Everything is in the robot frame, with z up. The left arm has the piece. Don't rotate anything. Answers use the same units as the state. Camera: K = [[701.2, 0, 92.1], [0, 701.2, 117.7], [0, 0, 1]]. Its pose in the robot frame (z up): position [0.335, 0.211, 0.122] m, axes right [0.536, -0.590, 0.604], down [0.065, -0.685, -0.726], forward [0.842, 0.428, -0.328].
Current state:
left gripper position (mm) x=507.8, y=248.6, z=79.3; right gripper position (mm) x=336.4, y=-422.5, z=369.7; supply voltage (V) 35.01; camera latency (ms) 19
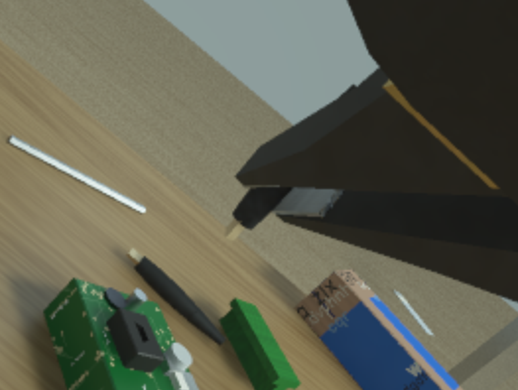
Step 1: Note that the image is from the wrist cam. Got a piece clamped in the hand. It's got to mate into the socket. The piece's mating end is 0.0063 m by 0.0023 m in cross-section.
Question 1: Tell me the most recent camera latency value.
19 ms
